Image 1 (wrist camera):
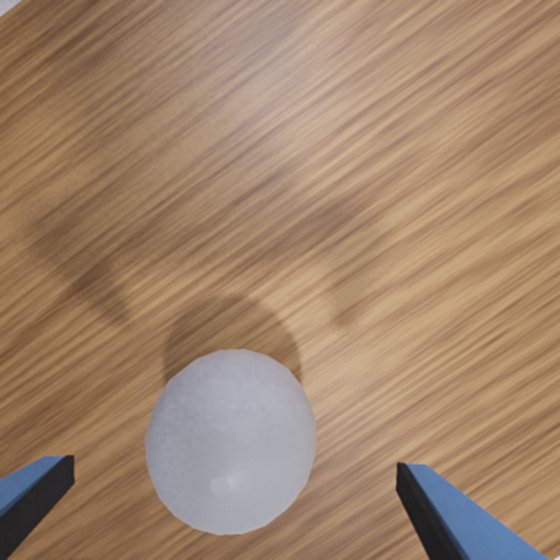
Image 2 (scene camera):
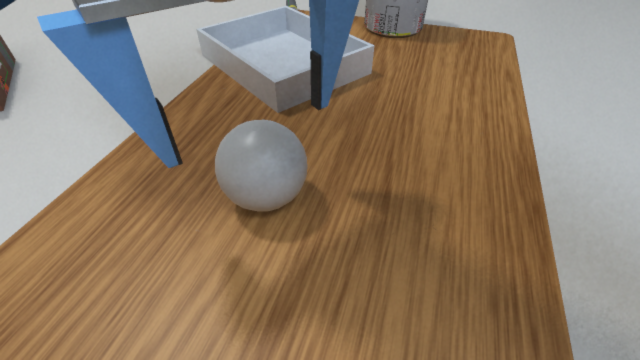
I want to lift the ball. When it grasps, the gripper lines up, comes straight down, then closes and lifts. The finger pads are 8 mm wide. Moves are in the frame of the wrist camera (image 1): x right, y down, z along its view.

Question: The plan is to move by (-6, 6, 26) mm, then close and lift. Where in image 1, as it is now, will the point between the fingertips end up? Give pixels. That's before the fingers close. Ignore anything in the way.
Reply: (225, 450)

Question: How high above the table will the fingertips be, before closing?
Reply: 34 mm

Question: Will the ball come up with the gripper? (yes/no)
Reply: yes
